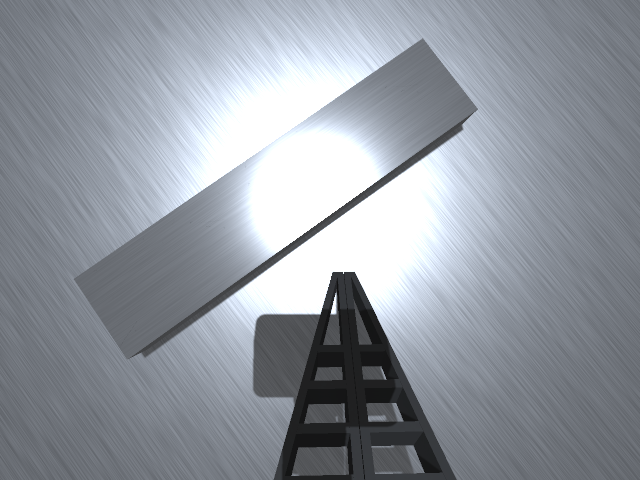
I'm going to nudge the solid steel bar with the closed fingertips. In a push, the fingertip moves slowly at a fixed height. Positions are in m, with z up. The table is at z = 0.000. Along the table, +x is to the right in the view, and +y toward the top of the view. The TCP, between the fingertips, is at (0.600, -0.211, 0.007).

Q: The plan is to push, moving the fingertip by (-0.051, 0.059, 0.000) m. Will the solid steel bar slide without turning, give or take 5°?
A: No.
